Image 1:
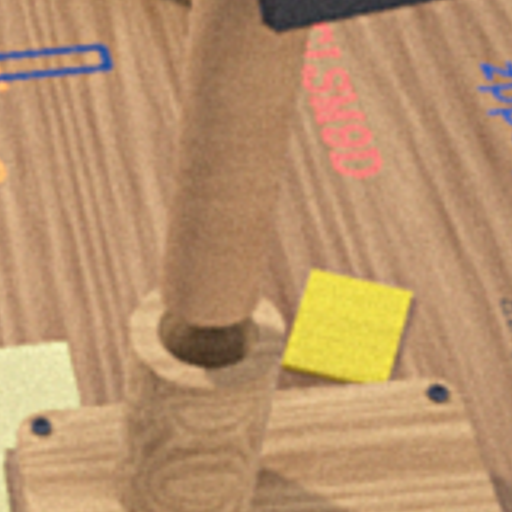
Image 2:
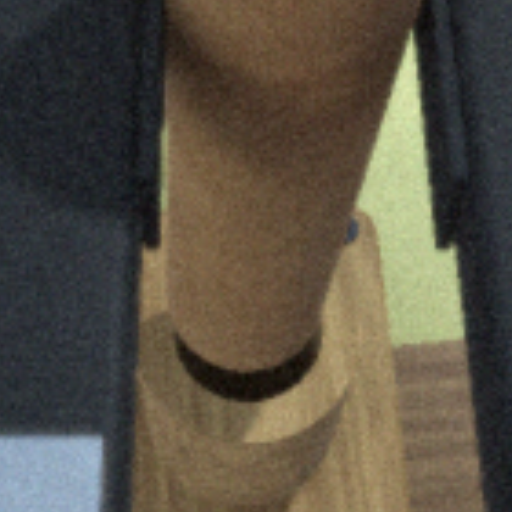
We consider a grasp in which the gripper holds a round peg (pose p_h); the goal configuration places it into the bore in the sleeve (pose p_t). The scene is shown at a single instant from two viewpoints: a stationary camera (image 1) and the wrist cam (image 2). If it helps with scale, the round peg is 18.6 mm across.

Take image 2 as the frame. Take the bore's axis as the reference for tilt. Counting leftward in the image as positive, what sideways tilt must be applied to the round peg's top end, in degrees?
1.6°
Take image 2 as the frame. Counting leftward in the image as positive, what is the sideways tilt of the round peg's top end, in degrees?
-1.6°
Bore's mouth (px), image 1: x=207, y=331
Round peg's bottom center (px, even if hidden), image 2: x=244, y=295
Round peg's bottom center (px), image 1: x=209, y=295
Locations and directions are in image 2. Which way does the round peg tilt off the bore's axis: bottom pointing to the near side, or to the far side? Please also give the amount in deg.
Near side, 0.1 deg
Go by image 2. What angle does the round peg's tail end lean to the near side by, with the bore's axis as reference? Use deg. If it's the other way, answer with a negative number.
-0.1
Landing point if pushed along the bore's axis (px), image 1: x=203, y=333
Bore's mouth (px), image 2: x=247, y=326
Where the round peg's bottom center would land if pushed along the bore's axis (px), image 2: x=243, y=319
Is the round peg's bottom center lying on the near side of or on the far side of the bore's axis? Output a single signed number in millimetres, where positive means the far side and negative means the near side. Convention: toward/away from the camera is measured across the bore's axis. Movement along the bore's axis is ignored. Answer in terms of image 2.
+1
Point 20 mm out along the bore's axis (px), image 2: x=250, y=277
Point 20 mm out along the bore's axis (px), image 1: x=220, y=251
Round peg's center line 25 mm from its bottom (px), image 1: x=225, y=186
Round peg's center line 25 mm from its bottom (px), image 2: x=255, y=224
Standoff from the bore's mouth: 10 mm
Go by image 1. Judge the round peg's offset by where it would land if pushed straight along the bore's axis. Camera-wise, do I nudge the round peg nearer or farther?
farther
